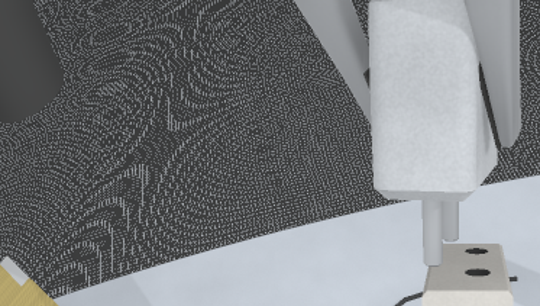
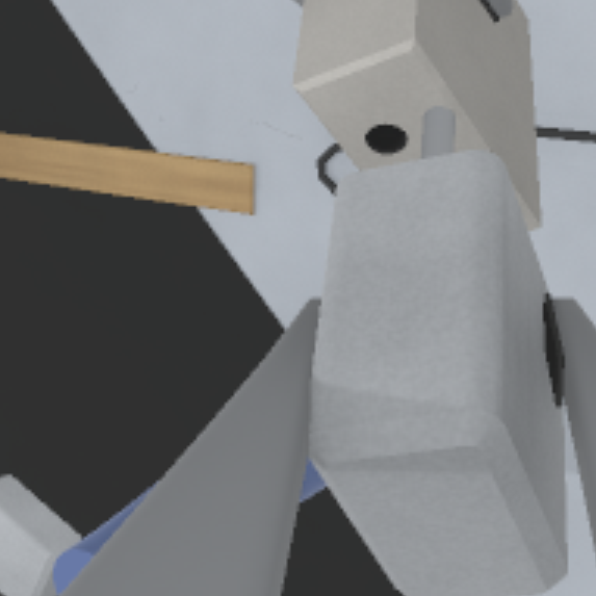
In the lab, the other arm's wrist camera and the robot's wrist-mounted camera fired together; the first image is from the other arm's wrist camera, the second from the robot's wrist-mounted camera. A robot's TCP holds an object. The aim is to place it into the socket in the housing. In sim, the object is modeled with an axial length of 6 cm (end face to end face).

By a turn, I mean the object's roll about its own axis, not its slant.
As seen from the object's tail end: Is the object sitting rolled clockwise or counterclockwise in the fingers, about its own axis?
Counterclockwise
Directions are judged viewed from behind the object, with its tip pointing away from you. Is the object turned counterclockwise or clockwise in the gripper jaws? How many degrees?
16 degrees counterclockwise
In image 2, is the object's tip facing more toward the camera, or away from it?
Away
